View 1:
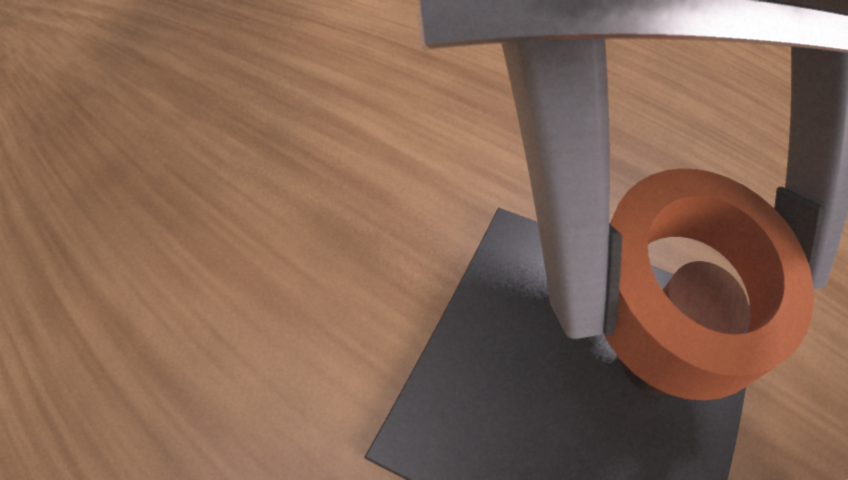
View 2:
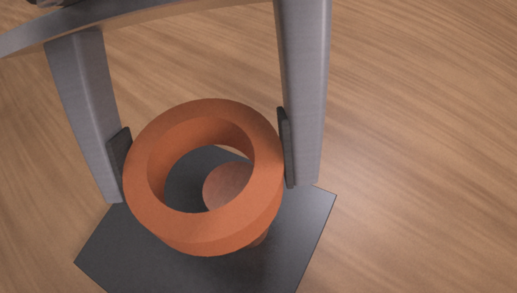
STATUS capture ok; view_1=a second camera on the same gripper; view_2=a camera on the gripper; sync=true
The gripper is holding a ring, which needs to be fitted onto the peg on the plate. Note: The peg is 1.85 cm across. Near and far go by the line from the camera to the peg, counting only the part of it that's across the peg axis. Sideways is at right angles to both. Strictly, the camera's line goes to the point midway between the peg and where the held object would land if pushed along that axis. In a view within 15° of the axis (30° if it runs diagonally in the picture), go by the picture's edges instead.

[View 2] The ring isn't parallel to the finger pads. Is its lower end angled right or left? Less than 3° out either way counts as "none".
none

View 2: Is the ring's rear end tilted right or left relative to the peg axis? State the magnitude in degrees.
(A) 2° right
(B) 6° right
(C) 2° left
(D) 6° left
C

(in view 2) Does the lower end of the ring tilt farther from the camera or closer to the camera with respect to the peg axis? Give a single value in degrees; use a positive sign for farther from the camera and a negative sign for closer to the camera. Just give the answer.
0

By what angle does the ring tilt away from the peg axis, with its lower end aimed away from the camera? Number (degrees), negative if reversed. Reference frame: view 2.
0

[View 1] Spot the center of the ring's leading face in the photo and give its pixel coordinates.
[690, 296]

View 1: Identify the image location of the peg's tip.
[710, 301]

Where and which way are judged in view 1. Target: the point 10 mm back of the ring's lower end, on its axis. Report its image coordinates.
[713, 268]

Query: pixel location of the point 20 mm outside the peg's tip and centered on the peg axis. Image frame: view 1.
[762, 241]

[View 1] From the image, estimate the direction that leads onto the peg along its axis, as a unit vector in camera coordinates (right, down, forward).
[0.04, 0.58, 0.82]

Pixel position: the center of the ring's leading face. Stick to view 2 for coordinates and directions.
[209, 184]

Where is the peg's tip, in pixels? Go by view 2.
[235, 189]

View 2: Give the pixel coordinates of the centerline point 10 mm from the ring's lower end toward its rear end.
[201, 166]

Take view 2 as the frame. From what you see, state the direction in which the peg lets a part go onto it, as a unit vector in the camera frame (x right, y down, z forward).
[0.04, 0.58, 0.82]

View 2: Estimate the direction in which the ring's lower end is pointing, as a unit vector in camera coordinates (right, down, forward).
[0.07, 0.56, 0.83]

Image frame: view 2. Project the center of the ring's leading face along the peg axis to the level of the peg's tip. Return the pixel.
[211, 190]

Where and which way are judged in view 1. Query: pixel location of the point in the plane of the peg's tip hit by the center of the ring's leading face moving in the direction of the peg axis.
[683, 305]
